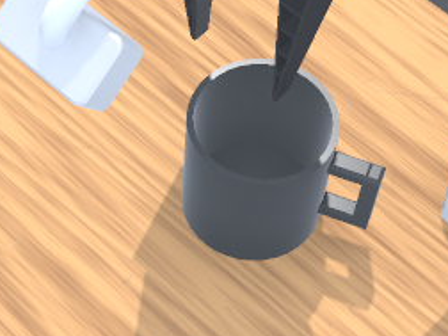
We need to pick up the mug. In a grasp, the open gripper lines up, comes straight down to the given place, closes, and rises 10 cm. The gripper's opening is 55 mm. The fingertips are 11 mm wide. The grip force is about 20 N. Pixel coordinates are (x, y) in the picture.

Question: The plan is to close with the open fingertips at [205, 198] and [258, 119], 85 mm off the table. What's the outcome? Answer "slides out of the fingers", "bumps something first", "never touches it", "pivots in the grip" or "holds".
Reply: never touches it
